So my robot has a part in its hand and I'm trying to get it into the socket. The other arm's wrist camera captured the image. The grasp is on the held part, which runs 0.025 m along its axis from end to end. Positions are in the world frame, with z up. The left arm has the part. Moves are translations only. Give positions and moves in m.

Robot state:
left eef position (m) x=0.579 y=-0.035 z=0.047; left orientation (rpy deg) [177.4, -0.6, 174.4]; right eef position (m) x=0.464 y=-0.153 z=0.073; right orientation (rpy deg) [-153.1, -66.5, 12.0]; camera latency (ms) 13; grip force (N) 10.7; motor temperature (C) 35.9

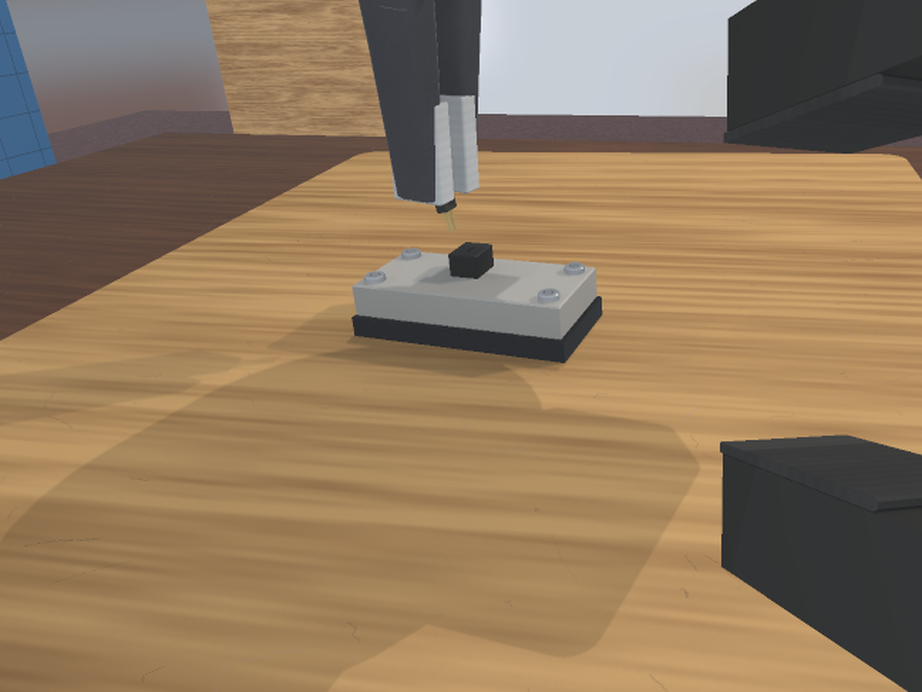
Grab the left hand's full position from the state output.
x=0.579 y=-0.035 z=0.047
